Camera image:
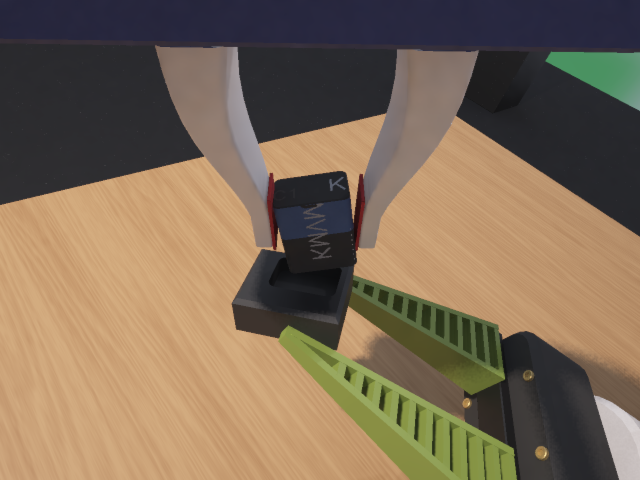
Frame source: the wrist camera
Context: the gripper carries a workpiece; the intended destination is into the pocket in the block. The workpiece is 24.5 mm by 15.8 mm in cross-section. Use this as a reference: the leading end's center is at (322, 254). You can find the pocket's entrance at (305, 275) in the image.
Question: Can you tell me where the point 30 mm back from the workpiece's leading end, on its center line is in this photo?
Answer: (310, 189)

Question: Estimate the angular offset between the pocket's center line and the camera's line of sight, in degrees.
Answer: 46°

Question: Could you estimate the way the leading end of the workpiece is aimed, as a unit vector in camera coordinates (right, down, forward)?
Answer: [0.13, 0.72, 0.68]

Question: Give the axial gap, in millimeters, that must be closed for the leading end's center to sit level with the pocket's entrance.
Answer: 8 mm

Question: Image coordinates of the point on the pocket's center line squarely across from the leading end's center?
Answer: (305, 259)

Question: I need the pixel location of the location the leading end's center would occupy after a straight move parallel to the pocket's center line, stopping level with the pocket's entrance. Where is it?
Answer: (321, 271)

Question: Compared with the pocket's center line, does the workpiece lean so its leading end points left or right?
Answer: Right

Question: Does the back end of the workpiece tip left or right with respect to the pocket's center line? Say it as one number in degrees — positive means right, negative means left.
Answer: -8

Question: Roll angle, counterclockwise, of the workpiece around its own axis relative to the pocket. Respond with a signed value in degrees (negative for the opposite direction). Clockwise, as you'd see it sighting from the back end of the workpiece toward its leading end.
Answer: +16

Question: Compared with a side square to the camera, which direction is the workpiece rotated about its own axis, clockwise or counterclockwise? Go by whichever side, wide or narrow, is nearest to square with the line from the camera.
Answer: Clockwise

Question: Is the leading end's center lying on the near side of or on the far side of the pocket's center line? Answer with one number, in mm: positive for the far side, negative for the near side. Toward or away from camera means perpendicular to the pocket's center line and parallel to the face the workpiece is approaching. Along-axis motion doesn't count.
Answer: +3

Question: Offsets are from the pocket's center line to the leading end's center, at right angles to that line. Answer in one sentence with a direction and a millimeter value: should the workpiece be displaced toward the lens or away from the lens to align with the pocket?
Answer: It should be displaced 3 mm toward the lens.

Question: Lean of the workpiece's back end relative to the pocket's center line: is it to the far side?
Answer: No

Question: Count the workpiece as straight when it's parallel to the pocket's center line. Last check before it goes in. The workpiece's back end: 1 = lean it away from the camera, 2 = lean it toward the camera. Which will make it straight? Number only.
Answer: 1

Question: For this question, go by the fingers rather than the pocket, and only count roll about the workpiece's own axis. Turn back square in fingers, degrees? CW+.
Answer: +3°

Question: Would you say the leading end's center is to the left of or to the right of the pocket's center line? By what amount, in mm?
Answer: Right, 6 mm

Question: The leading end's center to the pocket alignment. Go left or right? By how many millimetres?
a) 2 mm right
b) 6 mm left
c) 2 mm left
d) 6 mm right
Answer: b
